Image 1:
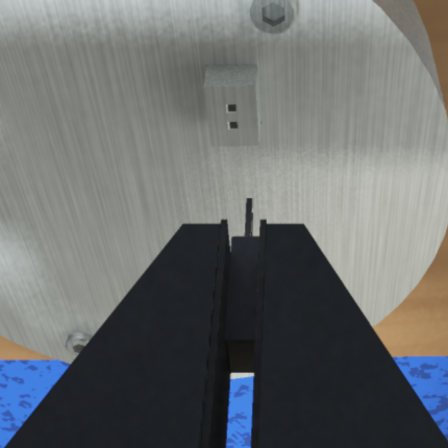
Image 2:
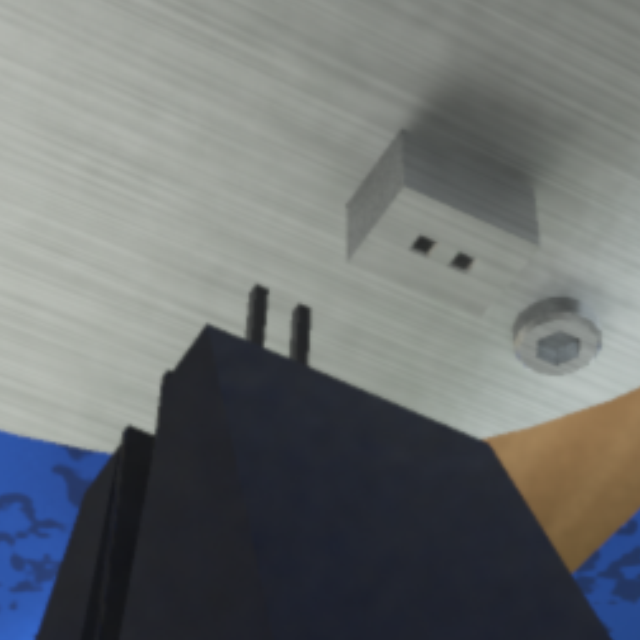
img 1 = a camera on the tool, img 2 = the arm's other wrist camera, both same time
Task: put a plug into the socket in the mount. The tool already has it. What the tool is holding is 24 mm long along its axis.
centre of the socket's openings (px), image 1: [232, 117]
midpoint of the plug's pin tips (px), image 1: [249, 207]
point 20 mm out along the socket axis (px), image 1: [222, 226]
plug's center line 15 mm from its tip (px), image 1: [245, 297]
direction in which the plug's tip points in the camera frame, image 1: [0.00, -0.77, 0.63]
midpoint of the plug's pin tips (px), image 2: [280, 300]
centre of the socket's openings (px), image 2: [443, 254]
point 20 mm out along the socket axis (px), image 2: [460, 531]
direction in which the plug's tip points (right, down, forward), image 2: [0.01, -0.77, 0.64]
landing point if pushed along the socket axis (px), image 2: [282, 216]
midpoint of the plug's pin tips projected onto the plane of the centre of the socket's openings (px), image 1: [251, 174]
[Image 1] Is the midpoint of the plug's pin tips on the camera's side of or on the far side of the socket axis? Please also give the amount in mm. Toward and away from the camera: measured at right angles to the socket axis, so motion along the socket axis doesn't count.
8.8 mm to the far side
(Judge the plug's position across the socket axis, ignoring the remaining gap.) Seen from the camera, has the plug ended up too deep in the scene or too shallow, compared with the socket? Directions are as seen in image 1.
Too deep
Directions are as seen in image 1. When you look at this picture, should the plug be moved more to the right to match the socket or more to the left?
left
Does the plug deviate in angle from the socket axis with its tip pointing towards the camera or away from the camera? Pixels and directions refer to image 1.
towards
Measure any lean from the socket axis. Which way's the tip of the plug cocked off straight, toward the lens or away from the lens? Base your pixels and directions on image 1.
Toward
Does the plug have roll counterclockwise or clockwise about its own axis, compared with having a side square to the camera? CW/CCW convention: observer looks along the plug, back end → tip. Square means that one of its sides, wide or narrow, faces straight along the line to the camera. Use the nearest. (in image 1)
counterclockwise
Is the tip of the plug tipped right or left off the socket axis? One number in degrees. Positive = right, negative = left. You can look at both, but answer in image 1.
-1
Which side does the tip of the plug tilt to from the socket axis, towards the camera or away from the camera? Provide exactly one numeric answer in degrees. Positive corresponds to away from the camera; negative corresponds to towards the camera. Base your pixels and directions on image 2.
1
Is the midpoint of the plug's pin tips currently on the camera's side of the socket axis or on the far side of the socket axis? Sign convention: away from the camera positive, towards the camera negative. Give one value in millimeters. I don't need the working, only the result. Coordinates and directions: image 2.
-3.0
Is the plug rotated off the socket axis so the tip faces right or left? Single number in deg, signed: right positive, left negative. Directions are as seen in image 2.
2
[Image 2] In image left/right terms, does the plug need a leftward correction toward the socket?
No
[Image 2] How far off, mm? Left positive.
8.8 mm
